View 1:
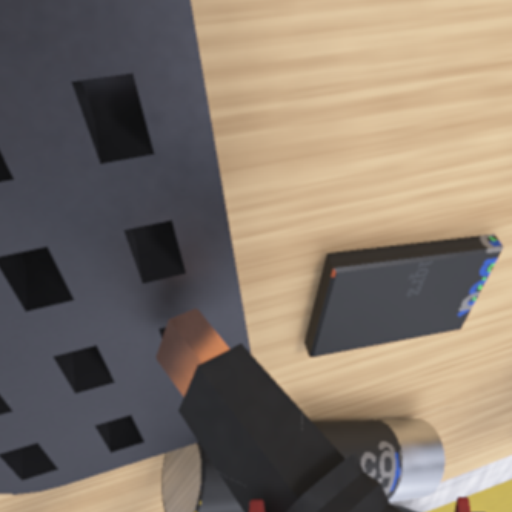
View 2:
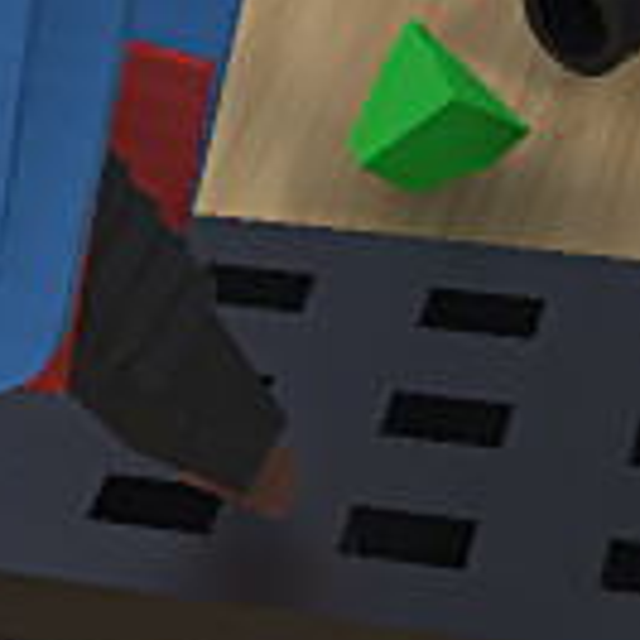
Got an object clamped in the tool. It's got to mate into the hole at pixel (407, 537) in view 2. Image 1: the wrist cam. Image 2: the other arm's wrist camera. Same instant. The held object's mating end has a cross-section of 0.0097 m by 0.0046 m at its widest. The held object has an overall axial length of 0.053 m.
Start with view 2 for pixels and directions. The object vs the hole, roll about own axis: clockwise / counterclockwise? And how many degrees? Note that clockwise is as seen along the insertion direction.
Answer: 20.6 degrees clockwise
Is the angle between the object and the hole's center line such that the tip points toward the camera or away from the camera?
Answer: away
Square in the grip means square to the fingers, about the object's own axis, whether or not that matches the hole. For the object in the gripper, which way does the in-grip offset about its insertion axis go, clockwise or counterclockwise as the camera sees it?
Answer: clockwise
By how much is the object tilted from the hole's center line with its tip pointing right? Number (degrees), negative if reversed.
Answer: 17.7
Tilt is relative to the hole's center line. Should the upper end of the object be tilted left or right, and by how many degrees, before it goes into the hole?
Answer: Right, 17.7 degrees
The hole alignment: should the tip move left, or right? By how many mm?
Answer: 13 mm right
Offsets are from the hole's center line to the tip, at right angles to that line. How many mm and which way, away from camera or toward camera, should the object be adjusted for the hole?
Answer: 5 mm toward the camera.
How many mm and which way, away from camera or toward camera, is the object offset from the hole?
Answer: 5 mm away from the camera.
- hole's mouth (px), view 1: [156, 253]
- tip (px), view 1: [175, 332]
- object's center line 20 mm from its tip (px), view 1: [256, 438]
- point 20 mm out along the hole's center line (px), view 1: [179, 376]
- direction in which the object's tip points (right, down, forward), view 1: [-0.67, -0.67, 0.32]
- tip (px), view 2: [249, 480]
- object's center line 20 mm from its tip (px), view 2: [152, 370]
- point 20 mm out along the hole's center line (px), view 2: [394, 356]
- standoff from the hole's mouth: 4 mm
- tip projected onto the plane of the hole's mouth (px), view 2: [253, 512]
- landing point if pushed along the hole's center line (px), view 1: [171, 313]
